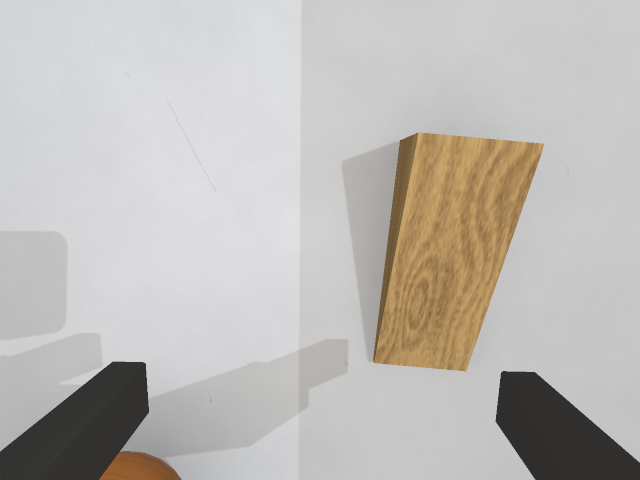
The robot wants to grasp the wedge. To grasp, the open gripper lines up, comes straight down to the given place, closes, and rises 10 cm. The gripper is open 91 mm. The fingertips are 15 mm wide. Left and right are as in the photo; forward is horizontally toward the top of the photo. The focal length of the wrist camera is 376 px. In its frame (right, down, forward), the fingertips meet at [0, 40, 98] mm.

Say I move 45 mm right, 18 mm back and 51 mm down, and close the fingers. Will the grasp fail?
Yes.

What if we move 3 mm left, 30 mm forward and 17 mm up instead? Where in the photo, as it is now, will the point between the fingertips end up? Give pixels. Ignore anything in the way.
[304, 306]

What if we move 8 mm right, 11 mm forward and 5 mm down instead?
[351, 345]

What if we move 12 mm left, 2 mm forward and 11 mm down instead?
[280, 362]

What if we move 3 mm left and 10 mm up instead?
[310, 418]

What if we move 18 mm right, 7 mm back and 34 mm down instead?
[373, 355]

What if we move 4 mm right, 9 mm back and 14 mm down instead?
[335, 392]

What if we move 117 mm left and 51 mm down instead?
[28, 316]
